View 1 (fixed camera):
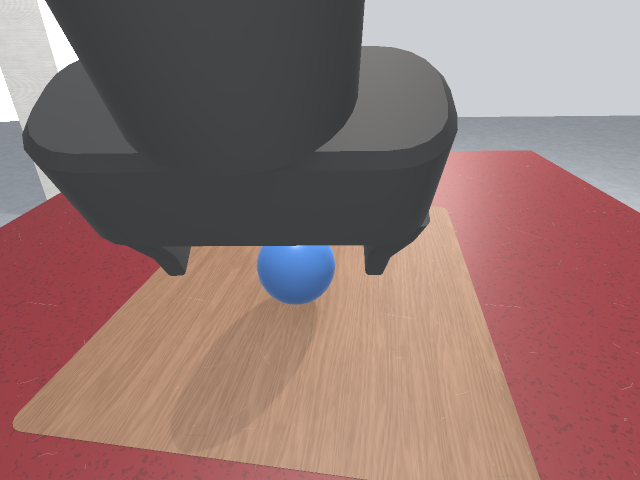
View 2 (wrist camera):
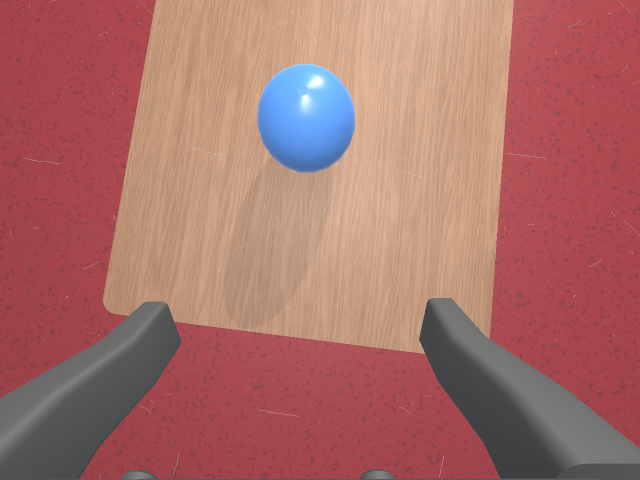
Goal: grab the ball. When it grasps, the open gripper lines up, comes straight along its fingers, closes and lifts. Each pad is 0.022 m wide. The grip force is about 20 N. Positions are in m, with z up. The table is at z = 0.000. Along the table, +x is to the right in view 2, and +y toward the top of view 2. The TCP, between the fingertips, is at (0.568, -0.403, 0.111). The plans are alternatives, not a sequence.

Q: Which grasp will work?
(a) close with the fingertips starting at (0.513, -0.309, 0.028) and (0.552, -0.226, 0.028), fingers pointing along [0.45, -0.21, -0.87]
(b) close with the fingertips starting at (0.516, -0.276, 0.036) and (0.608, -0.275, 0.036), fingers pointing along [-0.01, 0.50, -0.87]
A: (b)
